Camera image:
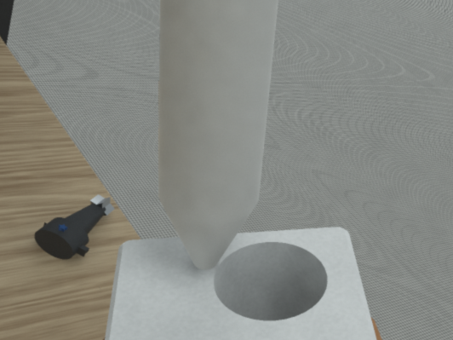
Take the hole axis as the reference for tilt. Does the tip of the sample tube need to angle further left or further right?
Further right
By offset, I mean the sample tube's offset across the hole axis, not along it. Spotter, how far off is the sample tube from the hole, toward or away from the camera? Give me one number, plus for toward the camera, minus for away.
-5.1 mm
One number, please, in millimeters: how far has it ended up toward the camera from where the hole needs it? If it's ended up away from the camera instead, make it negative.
-5.1 mm
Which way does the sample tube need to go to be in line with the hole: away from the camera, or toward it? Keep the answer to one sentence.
It needs to go toward the camera.
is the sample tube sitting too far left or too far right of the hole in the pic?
too far left
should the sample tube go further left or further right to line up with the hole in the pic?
further right
